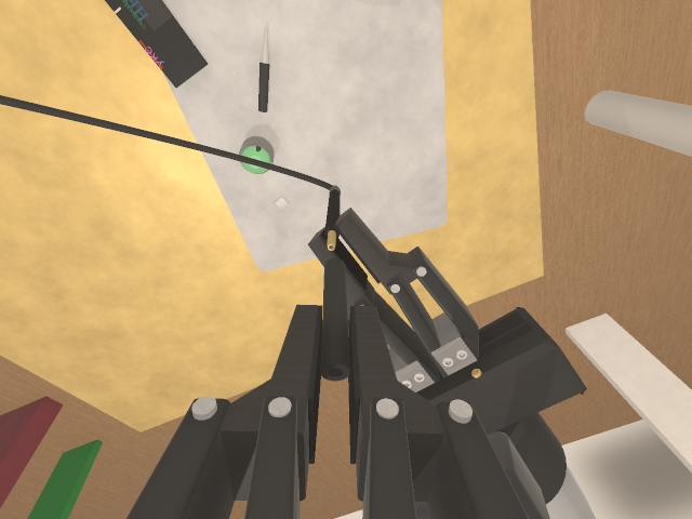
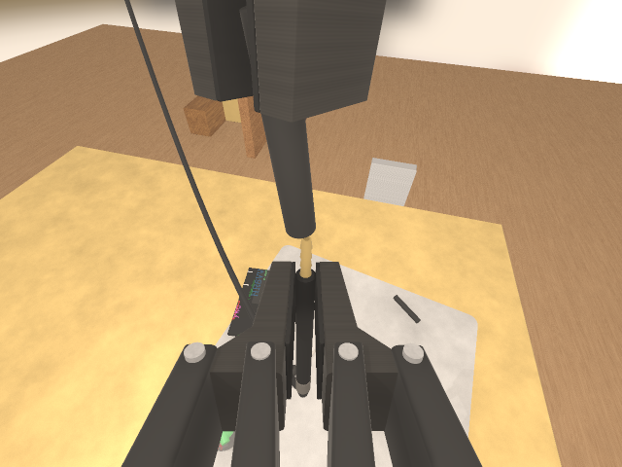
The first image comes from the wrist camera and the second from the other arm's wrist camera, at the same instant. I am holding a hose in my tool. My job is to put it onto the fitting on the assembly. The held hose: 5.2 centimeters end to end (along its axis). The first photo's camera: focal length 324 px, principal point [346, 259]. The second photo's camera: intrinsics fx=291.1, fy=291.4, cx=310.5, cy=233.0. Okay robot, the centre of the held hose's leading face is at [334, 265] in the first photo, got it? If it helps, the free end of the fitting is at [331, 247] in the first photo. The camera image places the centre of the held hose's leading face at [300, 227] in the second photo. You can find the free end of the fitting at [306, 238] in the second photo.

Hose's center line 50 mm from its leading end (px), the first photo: [335, 366]
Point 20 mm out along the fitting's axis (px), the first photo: [329, 268]
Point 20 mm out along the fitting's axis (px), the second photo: [307, 183]
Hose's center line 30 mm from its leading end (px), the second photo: [286, 132]
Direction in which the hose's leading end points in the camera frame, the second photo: [0.08, 0.68, 0.73]
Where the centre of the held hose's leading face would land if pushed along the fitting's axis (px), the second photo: [300, 248]
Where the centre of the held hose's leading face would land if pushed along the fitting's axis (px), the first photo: [335, 257]
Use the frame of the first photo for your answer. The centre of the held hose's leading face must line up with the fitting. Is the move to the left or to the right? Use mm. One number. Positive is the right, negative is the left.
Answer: -2.0
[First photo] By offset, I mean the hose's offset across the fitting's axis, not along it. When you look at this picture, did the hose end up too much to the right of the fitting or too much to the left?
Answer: right
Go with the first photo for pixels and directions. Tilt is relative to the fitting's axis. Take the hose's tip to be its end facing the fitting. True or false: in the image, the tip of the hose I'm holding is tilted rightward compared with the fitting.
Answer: False
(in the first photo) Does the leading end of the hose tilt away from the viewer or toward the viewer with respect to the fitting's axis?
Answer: Toward
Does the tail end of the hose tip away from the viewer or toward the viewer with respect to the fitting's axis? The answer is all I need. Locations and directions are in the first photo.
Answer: Away
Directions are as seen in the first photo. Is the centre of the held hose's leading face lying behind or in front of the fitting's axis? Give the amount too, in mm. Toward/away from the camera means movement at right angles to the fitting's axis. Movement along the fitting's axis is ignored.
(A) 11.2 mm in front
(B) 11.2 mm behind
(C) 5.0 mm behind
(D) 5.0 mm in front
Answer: C
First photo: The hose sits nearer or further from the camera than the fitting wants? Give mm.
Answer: Further, 5.0 mm.
